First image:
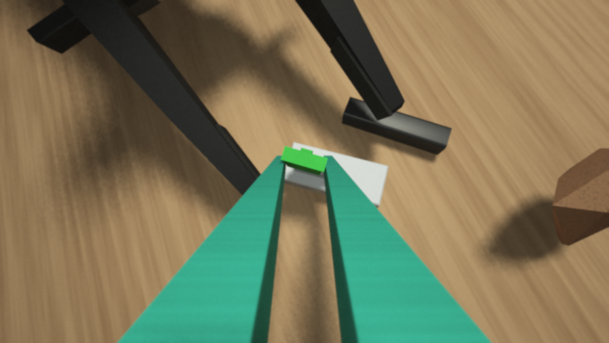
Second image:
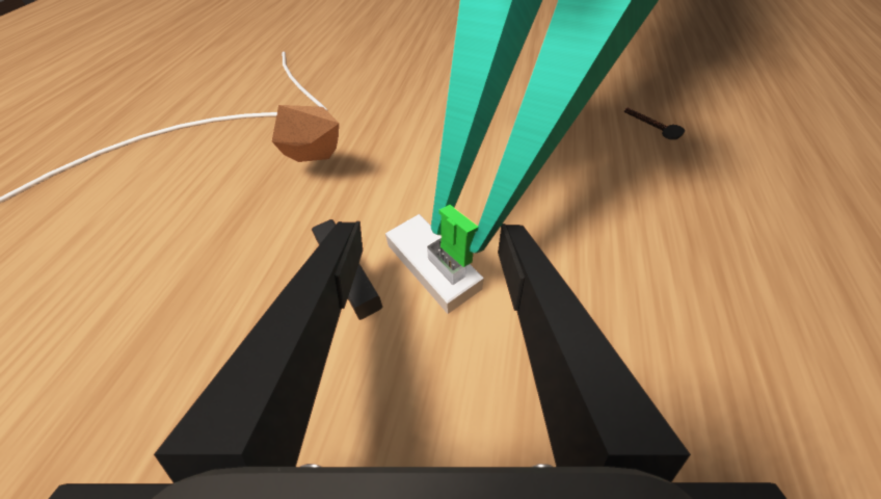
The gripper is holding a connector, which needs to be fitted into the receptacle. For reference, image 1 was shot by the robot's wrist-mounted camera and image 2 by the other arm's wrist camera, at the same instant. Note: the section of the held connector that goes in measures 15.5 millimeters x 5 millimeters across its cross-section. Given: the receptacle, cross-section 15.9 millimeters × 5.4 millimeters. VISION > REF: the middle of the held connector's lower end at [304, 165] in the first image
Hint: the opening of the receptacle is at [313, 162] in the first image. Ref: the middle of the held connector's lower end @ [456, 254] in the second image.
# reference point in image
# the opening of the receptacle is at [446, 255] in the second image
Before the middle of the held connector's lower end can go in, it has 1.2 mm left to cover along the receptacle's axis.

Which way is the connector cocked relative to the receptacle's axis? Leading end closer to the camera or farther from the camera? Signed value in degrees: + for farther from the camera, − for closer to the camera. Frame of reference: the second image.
-10

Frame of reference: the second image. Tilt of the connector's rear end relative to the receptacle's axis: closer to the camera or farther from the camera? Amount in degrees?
10° farther

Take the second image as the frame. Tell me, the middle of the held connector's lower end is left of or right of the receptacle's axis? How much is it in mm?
4.1 mm right

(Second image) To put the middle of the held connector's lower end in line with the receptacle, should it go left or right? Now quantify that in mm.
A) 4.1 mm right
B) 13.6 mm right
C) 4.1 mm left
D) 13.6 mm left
C

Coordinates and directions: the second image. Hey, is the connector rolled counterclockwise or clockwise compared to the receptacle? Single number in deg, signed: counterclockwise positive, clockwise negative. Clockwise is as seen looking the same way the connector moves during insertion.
0

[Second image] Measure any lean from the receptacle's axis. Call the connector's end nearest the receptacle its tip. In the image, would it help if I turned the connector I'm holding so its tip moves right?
Yes

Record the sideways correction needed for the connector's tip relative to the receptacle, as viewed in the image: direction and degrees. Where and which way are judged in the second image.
Right, 2°

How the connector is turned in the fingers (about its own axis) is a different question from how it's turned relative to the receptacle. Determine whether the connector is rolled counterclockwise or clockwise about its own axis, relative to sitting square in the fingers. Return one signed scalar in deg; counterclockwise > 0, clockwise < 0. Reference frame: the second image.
-16
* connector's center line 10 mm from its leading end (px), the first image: [304, 162]
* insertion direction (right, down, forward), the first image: [0.08, 0.27, 0.96]
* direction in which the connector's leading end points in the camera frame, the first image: [0.01, 0.11, 0.99]
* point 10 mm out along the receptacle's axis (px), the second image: [445, 240]
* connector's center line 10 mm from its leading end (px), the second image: [457, 236]
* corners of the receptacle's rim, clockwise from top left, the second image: [430, 246], [439, 240], [463, 264], [453, 270]
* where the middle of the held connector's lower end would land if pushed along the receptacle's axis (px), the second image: [456, 256]
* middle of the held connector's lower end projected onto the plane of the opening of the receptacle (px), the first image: [304, 166]

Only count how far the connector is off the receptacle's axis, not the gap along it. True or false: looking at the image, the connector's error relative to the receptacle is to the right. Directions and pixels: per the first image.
False
